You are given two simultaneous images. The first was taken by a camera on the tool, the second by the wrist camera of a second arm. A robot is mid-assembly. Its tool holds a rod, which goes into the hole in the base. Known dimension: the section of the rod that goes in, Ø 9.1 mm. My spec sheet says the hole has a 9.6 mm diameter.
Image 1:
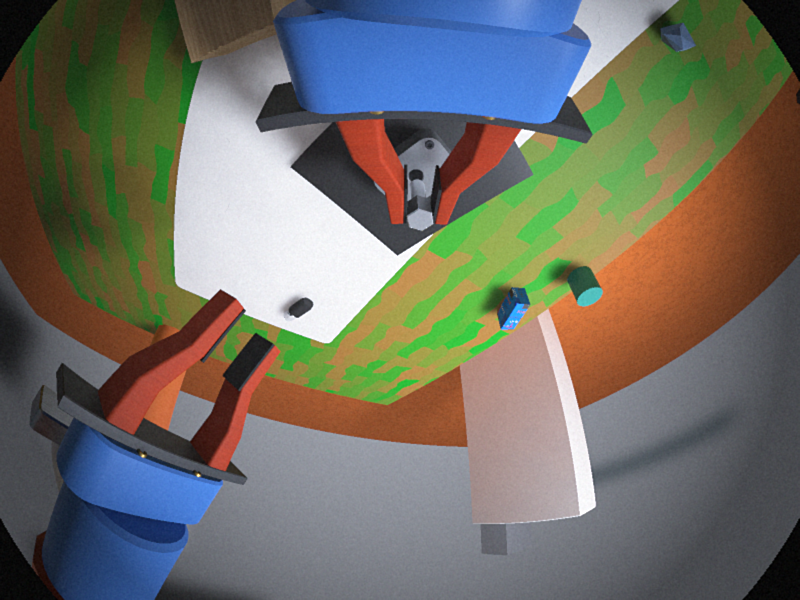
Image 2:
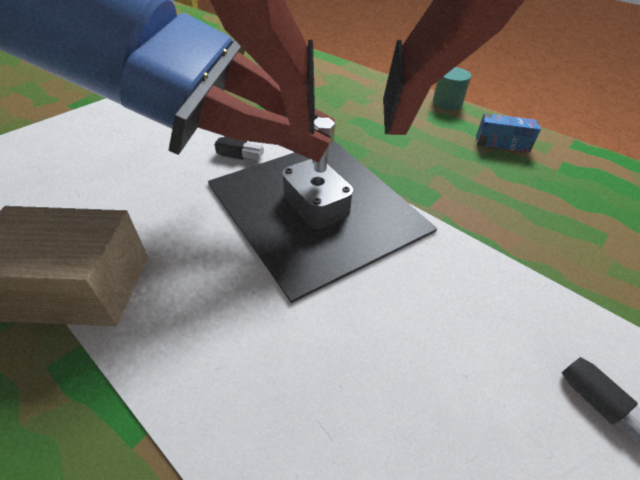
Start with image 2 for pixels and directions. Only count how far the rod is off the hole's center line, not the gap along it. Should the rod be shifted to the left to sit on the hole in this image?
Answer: Yes

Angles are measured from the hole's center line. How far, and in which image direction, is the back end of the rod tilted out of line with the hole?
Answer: 3° to the right

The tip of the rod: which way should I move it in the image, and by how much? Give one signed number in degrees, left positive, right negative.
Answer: -3°
